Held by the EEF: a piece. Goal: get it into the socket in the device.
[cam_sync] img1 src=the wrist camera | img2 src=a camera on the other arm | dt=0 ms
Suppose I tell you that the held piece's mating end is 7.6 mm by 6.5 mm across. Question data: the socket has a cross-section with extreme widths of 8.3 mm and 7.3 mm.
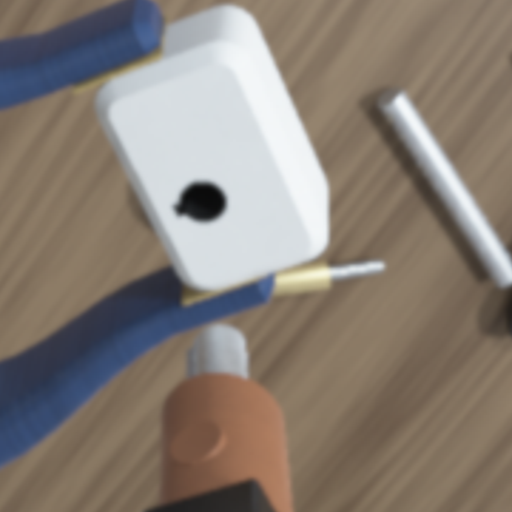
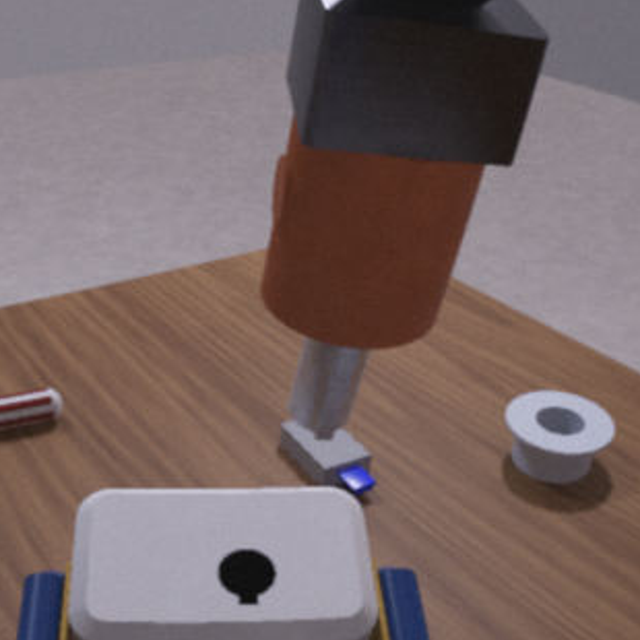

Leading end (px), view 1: (219, 343)
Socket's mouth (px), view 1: (203, 201)
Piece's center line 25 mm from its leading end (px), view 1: (225, 484)
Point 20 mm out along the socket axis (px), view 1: (191, 276)
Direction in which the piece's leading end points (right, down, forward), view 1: [0.04, -0.51, 0.86]
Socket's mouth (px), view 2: (246, 572)
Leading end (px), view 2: (318, 411)
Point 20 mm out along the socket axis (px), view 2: (258, 478)
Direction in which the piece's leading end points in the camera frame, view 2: [-0.10, 0.87, 0.49]
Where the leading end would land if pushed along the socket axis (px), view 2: (291, 557)
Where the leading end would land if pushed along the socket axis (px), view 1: (231, 228)

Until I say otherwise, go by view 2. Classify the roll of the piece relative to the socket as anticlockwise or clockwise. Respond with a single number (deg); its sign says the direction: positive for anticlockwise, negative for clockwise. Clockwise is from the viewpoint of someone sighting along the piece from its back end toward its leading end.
-1

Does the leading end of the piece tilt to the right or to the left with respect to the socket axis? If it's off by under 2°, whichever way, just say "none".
Left

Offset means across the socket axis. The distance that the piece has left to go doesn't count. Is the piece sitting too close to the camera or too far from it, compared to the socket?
Too far

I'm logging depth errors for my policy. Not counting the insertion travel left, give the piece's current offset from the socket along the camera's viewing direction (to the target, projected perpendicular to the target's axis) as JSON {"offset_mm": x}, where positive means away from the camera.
{"offset_mm": 3.2}

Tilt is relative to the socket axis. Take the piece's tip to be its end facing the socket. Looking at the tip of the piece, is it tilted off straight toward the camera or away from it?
Toward

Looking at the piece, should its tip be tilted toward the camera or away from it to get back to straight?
away
